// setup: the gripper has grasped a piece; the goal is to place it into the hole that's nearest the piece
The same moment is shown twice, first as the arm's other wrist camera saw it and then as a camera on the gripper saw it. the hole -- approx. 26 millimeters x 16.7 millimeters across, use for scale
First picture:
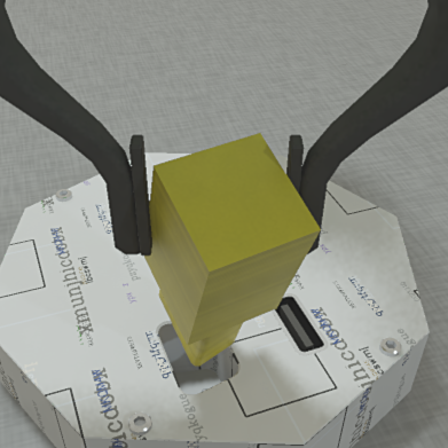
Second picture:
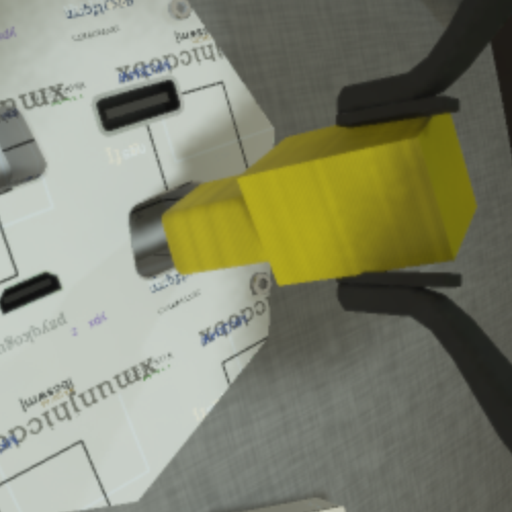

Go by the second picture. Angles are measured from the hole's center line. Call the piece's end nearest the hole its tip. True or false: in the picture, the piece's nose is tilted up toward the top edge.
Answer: False
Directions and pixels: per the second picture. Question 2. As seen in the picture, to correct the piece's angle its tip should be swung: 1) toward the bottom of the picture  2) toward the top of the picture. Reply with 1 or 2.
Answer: 2
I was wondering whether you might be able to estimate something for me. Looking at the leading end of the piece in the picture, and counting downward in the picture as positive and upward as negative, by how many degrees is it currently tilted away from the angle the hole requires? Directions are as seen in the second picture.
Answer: +7.4°
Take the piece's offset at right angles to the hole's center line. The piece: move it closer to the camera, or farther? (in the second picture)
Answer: Farther
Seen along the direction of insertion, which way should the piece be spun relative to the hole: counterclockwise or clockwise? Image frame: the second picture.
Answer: It should be spun clockwise.
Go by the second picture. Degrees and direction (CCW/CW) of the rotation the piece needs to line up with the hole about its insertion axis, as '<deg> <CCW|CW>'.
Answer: 7.5 CW
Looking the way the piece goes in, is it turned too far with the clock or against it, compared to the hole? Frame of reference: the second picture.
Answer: Against it
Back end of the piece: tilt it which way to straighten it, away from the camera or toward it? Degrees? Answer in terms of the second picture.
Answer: Toward the camera, 20.7°
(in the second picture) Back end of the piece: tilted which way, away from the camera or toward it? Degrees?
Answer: Away from the camera, 20.7°
